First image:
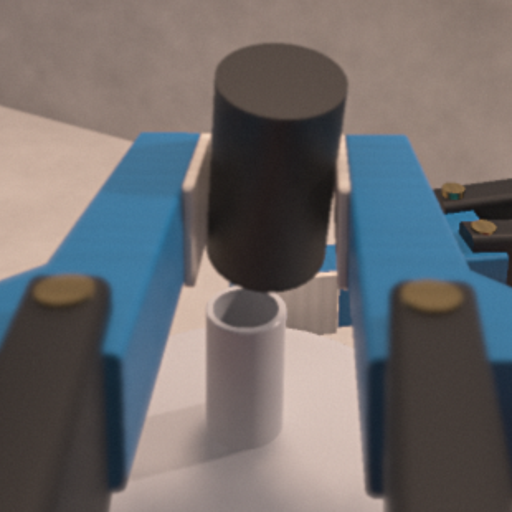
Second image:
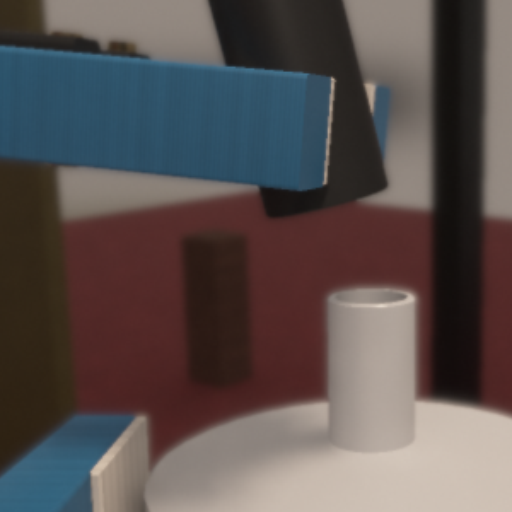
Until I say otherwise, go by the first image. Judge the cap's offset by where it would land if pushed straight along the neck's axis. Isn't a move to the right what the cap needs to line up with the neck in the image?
No
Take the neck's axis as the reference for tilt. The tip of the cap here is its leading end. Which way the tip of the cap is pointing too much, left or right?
It points too much to the left.
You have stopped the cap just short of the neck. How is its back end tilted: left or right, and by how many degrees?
Right, 3.0°
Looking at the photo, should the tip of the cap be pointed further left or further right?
It should be pointed further right.
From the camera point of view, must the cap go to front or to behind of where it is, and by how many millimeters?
To behind, 5 mm
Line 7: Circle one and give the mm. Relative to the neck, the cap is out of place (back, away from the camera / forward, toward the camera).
Forward, toward the camera, 5 mm
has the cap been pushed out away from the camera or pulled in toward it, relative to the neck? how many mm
pulled in toward the camera, 5 mm
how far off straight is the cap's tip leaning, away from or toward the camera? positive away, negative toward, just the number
+13.4°
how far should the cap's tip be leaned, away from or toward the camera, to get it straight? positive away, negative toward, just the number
-13.4°
